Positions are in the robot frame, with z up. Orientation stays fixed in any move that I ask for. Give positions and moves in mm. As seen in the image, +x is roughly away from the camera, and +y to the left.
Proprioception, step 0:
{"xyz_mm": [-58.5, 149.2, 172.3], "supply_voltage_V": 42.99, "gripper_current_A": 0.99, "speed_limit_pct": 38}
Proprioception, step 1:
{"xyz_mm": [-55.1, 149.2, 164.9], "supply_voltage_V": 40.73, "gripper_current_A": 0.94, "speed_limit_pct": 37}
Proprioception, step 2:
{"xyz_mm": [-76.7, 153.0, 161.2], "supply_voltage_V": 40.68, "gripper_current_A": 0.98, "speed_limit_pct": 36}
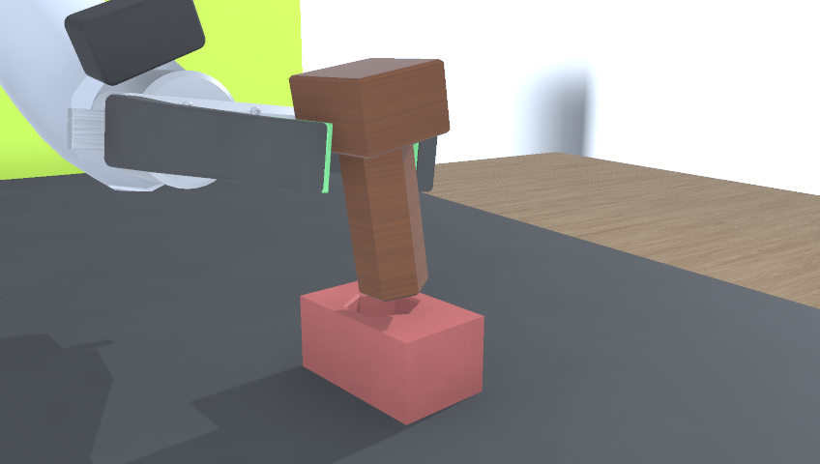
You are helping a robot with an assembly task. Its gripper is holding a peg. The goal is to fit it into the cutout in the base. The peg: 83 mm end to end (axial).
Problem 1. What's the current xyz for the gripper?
[-76.7, 153.0, 161.2]
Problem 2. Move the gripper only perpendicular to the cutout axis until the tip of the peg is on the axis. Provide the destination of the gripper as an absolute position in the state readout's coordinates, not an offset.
[-69.6, 157.3, 161.2]
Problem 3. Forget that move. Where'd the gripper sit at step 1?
[-55.1, 149.2, 164.9]
